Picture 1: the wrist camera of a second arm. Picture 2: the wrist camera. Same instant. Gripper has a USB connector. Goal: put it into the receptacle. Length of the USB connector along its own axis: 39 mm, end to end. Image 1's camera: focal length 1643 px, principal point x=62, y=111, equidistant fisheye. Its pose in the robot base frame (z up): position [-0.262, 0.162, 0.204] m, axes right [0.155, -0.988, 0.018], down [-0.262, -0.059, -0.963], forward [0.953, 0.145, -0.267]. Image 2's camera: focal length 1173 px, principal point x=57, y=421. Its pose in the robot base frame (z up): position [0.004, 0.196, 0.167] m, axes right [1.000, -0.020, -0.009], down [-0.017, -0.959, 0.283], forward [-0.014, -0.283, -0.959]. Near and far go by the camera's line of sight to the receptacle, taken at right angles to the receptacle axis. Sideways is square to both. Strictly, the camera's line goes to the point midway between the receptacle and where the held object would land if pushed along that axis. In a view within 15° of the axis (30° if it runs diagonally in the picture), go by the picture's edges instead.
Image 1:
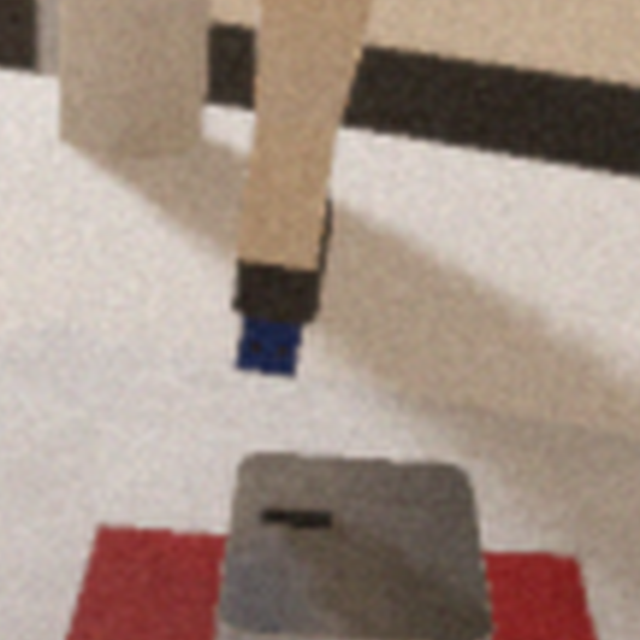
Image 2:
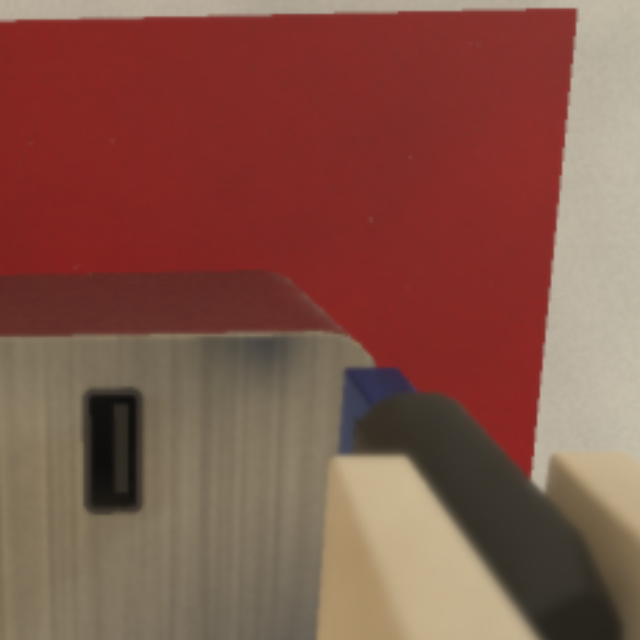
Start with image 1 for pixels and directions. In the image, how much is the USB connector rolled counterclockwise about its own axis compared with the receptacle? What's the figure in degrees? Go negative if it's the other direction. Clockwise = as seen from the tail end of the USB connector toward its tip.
0.0
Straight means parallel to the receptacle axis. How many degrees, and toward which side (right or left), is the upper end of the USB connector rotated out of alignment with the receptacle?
4.7° to the right
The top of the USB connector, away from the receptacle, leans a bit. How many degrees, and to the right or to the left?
4.7° to the right
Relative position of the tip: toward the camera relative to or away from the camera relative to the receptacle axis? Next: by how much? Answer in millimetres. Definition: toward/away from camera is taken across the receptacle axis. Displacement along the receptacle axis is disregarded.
Away, 20.6 mm
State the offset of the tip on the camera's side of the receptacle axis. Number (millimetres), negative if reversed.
-20.6
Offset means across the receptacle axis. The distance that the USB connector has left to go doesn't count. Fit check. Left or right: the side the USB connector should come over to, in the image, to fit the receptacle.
Right
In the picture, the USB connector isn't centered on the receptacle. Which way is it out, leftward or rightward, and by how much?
Leftward, 8.1 mm
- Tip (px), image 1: x=264, y=370
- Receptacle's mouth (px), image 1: x=295, y=518
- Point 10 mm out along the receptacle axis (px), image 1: x=299, y=472
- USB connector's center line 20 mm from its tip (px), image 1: x=279, y=275
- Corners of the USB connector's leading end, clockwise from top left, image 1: x=234, y=361, x=295, y=370, x=295, y=379, x=233, y=370
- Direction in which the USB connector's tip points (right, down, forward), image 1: [-0.10, 0.96, 0.27]
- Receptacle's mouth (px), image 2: x=113, y=451
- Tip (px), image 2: x=365, y=433
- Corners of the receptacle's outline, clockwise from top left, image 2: x=89, y=395, x=135, y=394, x=136, y=506, x=90, y=507
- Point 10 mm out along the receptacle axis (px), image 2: x=116, y=484
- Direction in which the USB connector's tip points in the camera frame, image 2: [0.00, -0.36, 0.93]
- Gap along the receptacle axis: 21.0 mm
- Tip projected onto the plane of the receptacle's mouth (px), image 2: x=315, y=372
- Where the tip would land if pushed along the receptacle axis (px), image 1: x=257, y=465
